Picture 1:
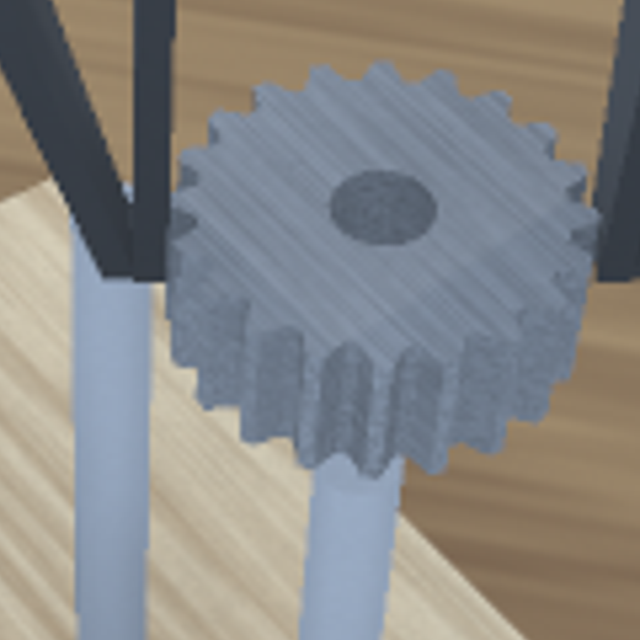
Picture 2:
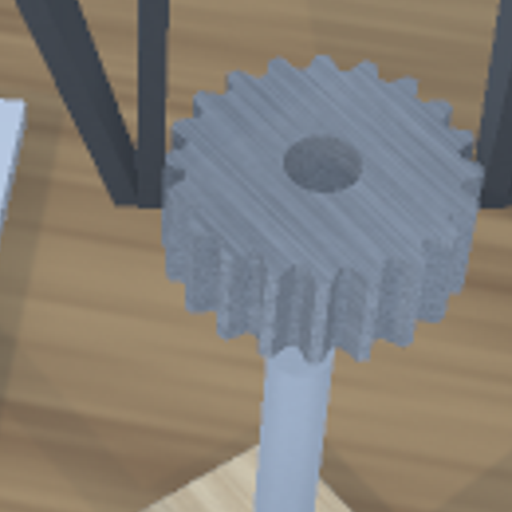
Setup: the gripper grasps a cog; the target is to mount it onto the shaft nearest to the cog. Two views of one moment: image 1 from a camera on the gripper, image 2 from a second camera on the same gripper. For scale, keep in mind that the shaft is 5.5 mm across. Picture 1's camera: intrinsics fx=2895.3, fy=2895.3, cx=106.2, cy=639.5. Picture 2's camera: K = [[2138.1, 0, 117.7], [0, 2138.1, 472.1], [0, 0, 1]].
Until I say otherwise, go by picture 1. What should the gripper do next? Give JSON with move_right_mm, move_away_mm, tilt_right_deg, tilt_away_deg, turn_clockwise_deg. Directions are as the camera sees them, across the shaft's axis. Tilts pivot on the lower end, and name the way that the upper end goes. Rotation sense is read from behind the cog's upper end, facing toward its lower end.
{"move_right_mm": 0.2, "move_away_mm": 0.1, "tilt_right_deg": 0, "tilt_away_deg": 0, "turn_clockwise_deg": 0}
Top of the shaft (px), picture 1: (359, 460)
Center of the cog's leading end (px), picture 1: (370, 321)
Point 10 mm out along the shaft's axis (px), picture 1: (371, 348)
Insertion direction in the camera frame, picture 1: [0.00, 0.60, 0.80]
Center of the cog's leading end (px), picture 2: (314, 247)
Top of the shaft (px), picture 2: (300, 351)
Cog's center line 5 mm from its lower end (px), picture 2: (319, 201)
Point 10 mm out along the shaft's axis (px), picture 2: (309, 268)
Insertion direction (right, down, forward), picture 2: [0.00, 0.60, 0.80]
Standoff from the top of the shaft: 12.4 mm
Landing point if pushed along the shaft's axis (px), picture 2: (303, 350)
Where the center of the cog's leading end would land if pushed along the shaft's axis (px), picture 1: (356, 461)
